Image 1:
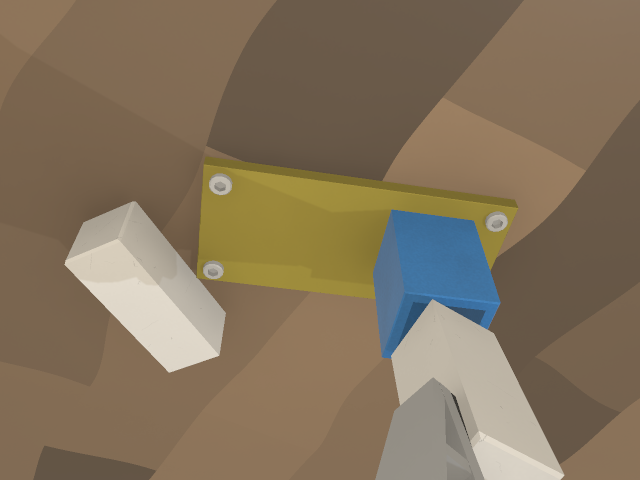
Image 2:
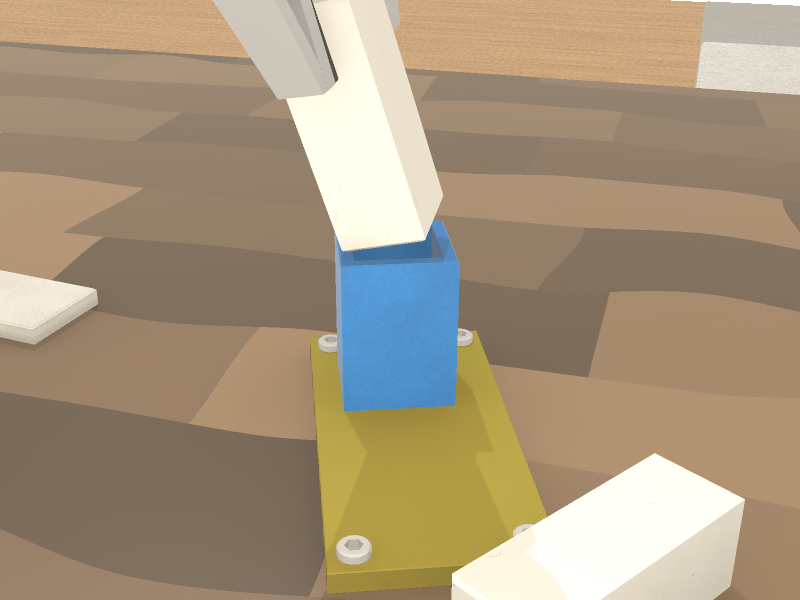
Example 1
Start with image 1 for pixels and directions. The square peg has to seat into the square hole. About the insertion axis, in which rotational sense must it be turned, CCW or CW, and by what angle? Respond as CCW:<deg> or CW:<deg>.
CCW:21

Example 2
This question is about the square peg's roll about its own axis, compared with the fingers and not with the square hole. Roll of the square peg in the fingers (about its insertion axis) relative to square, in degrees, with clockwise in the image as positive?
-12°

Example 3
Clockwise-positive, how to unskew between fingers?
+12°

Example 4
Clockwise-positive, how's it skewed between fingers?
-12°

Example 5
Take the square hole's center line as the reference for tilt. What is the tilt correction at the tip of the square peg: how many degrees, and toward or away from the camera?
17° toward the camera

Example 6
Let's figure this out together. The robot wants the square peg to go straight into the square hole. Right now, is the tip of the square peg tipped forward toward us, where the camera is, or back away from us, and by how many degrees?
Back away from us, 17 degrees.

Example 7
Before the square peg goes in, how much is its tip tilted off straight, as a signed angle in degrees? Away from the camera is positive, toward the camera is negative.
+17°

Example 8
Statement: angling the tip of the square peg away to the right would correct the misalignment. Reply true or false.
true
